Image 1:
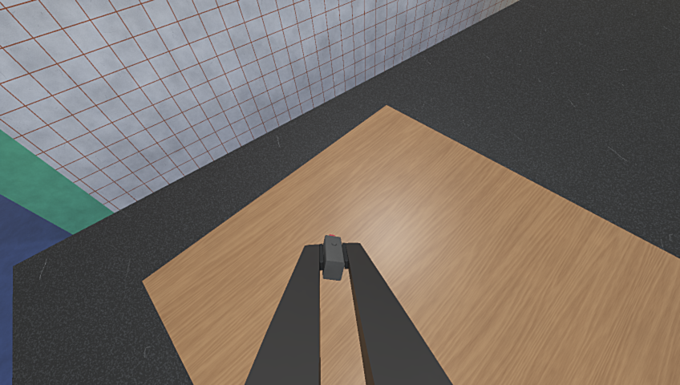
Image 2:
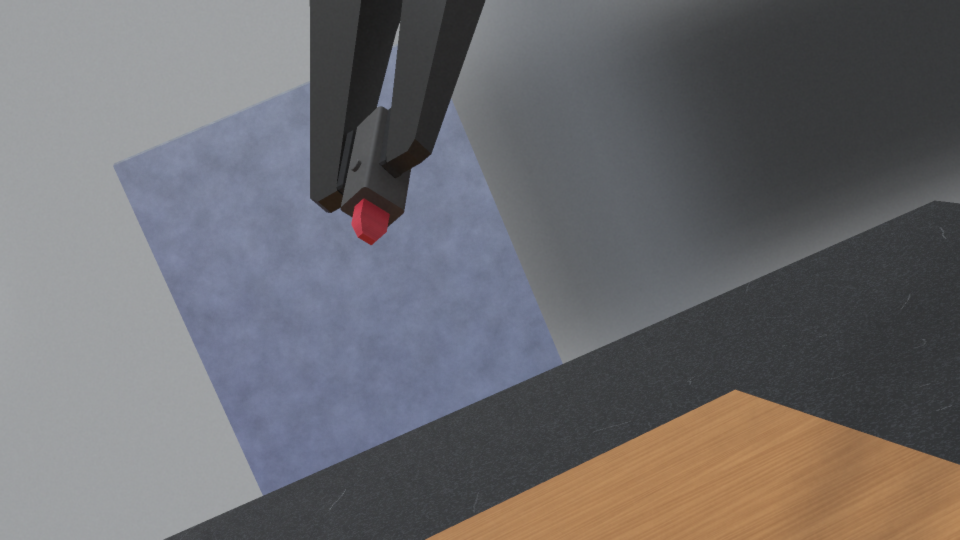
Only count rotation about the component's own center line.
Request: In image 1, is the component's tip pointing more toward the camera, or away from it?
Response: Away
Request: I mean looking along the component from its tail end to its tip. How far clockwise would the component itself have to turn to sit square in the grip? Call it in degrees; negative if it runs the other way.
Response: -12
